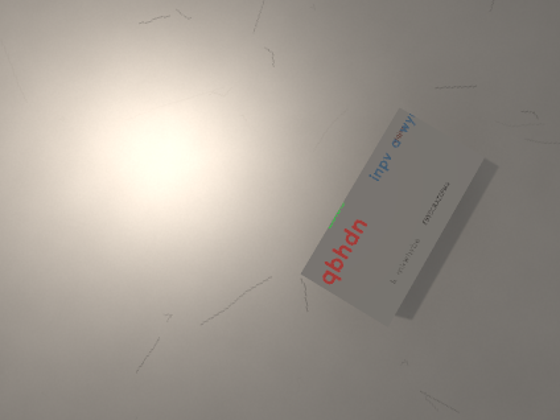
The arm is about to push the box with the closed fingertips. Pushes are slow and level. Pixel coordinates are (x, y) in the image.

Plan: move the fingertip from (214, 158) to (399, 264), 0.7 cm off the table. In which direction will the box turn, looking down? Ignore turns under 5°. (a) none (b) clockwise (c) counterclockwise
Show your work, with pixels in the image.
In the image, it goes mostly right.
The center of mass is at (392, 214).
The push's line passes below the center of mass.
Pushing right, below the center of mass, turns it counterclockwise.
Answer: c
